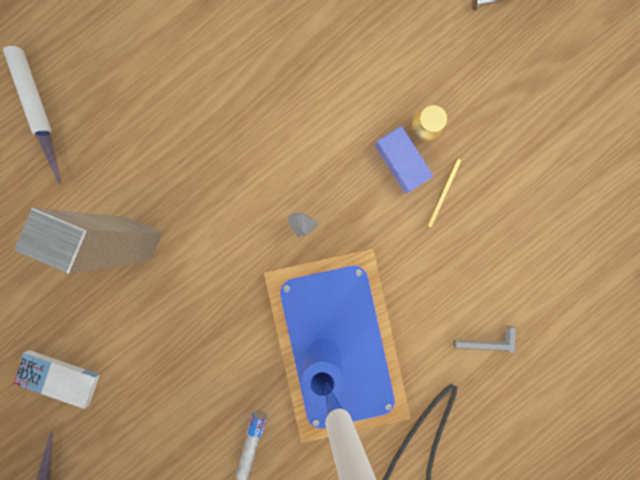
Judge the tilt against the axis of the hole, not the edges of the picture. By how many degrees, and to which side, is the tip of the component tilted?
8° to the left
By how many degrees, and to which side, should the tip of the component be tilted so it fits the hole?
8° to the right
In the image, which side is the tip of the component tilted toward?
Left
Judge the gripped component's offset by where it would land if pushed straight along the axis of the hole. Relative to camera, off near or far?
Near
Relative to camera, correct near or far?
Far
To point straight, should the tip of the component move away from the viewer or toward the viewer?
toward
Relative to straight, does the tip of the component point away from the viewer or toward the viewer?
away
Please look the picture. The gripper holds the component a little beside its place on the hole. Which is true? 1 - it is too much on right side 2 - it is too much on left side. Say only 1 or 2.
1
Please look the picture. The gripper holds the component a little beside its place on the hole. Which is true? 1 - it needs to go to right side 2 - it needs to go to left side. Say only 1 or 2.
2
